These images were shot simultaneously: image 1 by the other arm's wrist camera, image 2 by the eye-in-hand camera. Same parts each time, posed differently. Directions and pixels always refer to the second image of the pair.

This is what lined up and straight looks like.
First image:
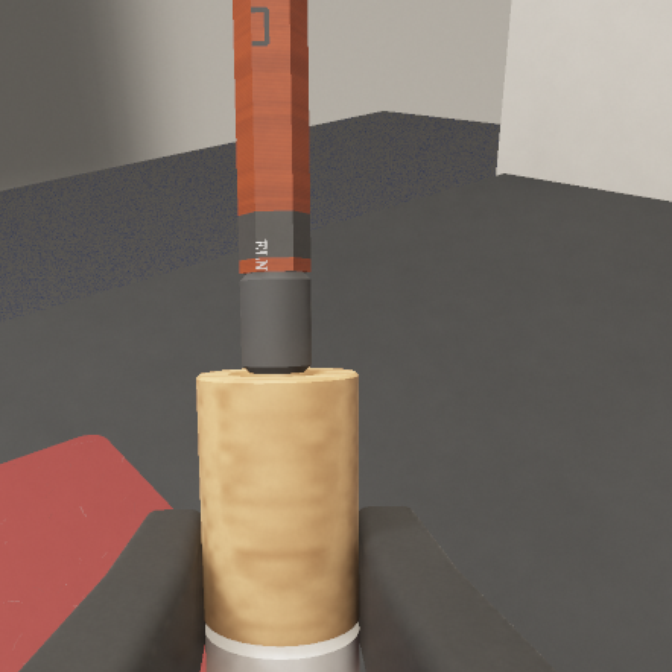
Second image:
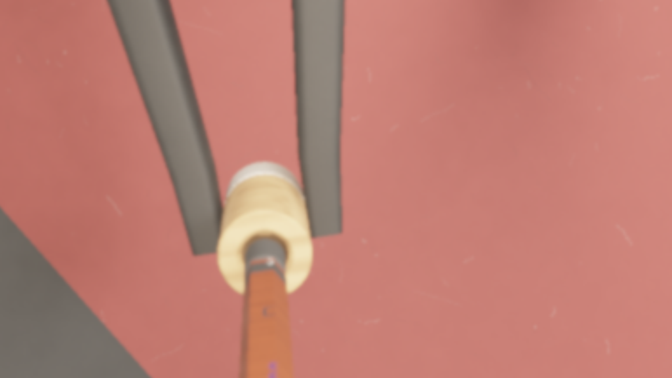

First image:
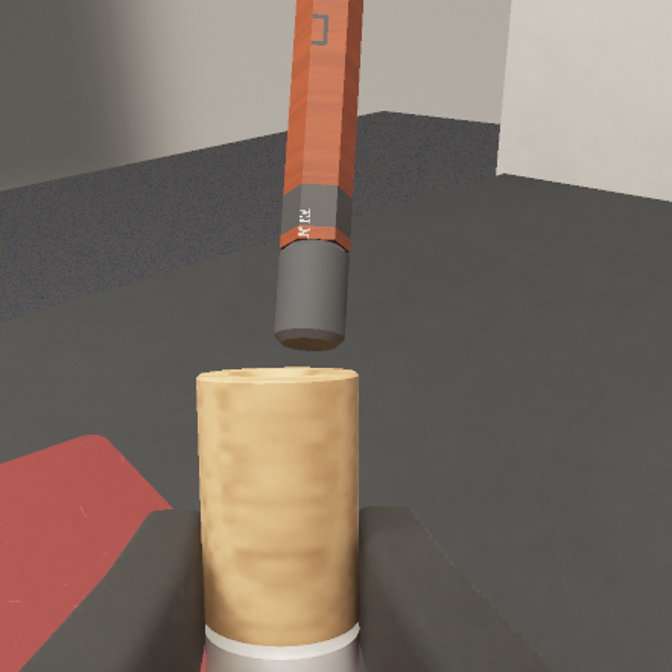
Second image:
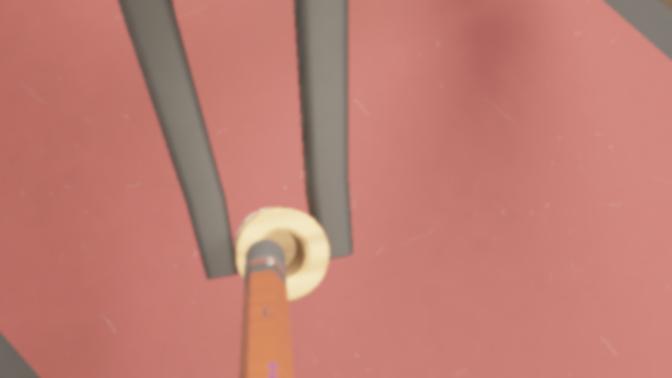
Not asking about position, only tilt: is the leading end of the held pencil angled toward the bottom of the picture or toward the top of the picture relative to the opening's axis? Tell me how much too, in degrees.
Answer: up, 16°

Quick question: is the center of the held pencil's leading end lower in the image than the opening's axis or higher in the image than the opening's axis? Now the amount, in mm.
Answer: lower, 0.1 mm

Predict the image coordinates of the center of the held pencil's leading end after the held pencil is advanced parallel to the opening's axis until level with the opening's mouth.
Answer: (264, 256)

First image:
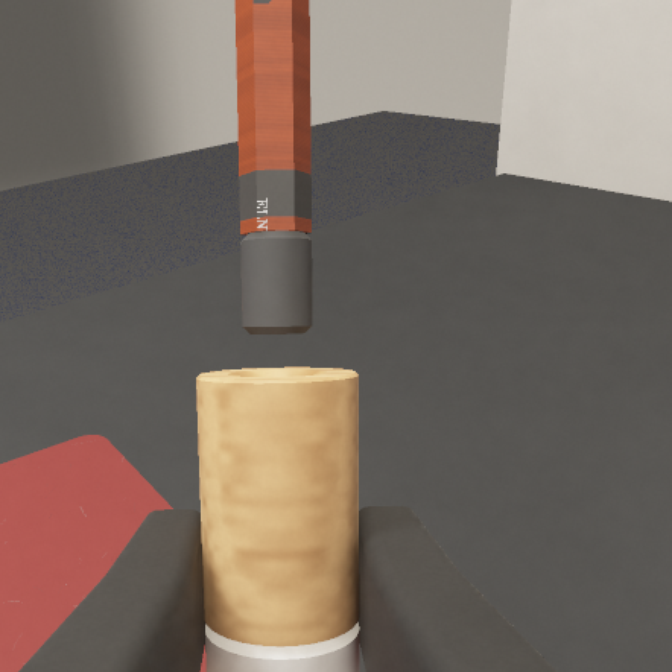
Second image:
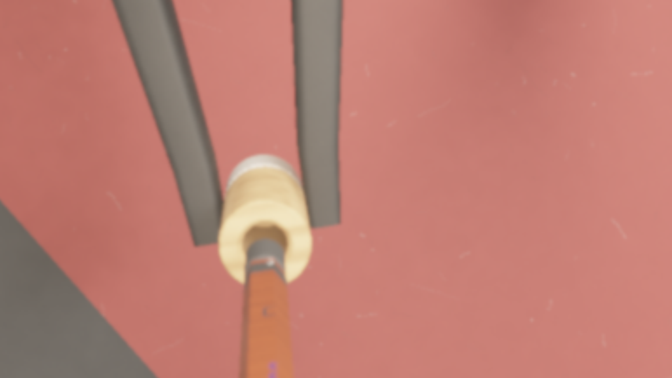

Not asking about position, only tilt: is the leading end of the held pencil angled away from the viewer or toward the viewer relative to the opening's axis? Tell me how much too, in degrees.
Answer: 0°

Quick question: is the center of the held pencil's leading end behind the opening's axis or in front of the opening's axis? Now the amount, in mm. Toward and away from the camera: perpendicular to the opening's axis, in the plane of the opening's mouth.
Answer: behind, 0.8 mm

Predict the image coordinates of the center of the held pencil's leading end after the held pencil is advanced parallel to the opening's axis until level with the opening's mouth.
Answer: (264, 249)

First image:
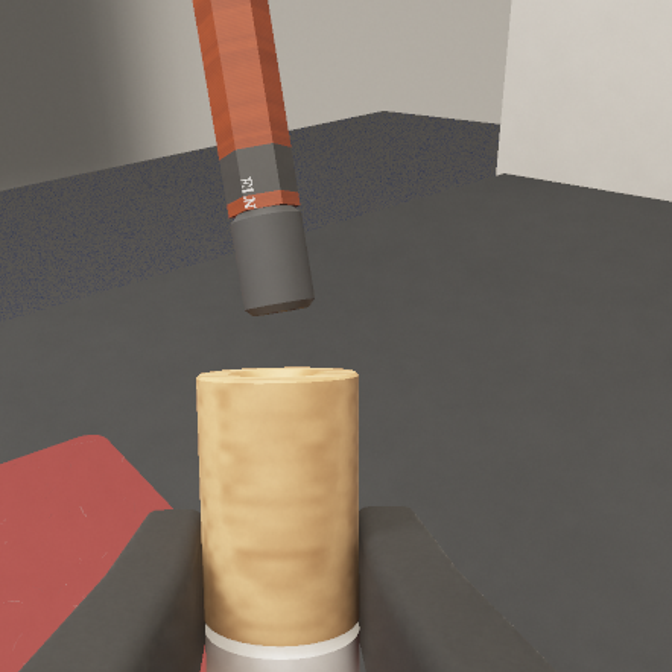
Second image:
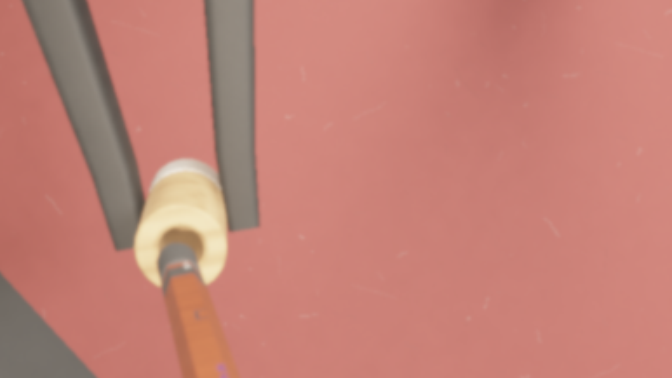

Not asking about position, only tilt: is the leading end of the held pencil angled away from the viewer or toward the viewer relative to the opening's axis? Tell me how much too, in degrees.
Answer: away, 2°

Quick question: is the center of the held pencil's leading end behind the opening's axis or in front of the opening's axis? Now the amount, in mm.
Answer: 0.0 mm

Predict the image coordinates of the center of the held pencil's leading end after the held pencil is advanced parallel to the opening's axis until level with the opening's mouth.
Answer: (177, 249)

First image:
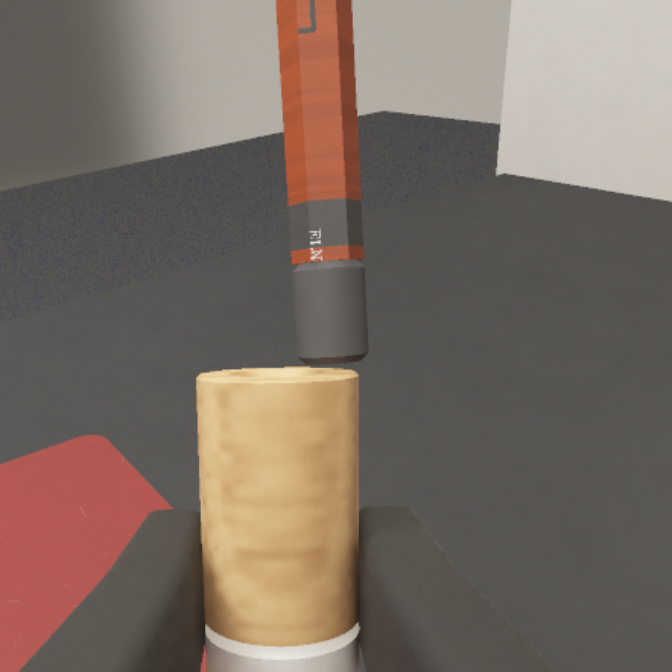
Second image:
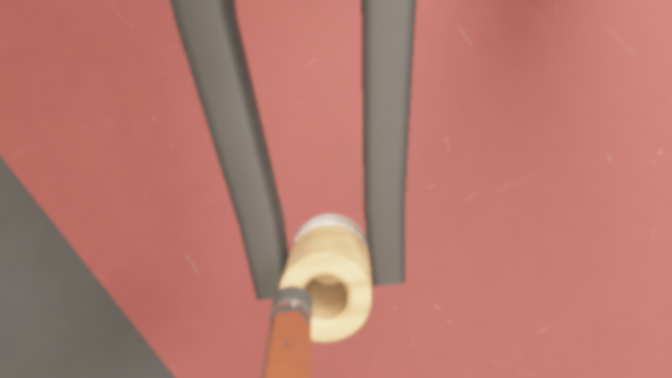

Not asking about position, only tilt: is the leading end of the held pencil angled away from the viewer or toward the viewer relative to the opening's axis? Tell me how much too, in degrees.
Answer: away, 1°

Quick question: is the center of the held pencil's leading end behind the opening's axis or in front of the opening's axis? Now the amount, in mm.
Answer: behind, 2.1 mm

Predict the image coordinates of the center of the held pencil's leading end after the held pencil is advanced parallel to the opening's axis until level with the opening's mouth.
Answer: (292, 301)

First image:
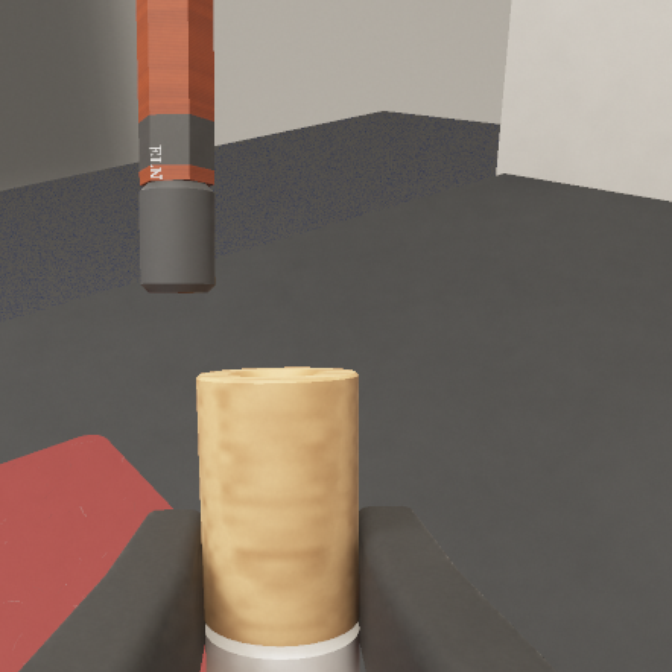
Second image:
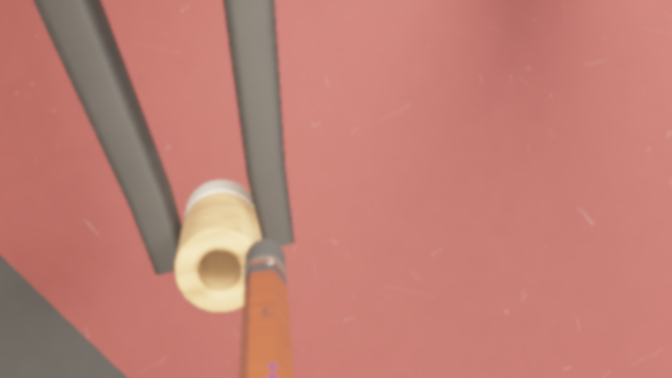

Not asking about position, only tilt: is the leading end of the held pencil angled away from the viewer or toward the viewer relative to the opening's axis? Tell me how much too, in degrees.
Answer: 0°

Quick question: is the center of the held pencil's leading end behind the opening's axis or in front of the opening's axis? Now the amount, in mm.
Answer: in front, 7.7 mm

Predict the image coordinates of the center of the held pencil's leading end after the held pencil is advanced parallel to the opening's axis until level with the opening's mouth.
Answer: (263, 242)
